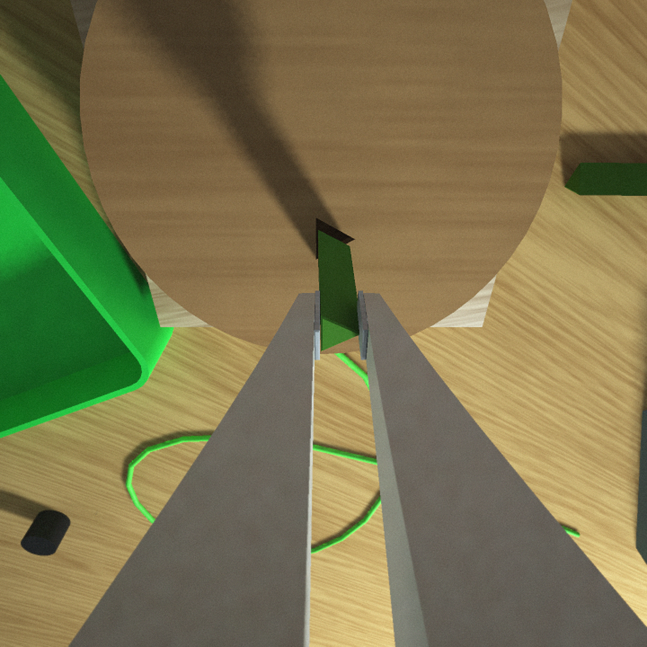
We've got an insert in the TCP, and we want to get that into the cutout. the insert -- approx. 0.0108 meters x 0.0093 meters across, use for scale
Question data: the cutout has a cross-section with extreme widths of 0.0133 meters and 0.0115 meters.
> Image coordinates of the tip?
(328, 245)
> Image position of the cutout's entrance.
(329, 239)
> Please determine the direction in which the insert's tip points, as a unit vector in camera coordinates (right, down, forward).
[-0.03, -0.64, 0.76]
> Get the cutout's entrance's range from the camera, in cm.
12.7 cm
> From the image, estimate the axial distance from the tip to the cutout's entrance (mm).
0.4 mm
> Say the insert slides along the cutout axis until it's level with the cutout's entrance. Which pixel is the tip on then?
(328, 245)
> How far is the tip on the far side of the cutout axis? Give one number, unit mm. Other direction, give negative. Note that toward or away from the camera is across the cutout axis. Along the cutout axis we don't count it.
+1.9
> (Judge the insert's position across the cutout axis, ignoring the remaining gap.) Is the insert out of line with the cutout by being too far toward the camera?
No
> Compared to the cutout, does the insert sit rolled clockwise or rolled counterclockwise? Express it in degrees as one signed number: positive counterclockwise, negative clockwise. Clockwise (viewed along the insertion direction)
0
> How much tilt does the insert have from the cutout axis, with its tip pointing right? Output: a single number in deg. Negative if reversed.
-1
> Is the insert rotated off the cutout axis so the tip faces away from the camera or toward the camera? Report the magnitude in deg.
Toward, 4°
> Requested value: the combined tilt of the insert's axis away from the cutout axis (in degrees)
4°
